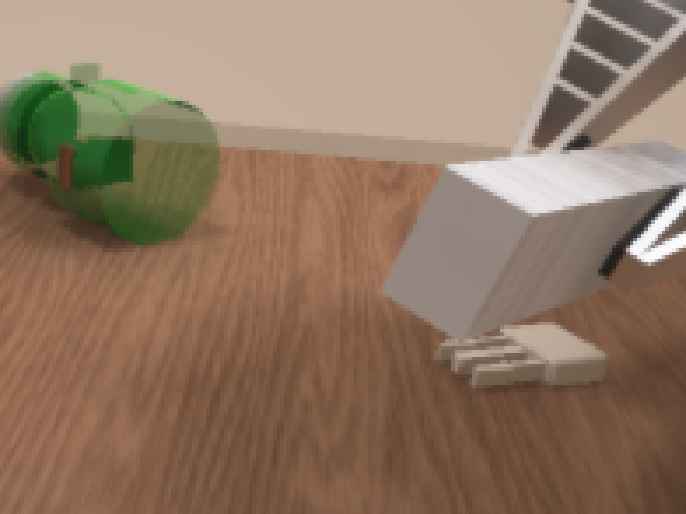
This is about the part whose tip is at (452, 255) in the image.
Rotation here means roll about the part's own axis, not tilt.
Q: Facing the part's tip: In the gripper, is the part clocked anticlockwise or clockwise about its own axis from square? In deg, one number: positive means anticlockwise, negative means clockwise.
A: 4

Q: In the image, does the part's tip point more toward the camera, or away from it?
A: Toward

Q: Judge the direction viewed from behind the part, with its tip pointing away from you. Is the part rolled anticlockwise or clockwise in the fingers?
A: Clockwise

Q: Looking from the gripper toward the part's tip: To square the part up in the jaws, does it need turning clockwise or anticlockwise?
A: Anticlockwise
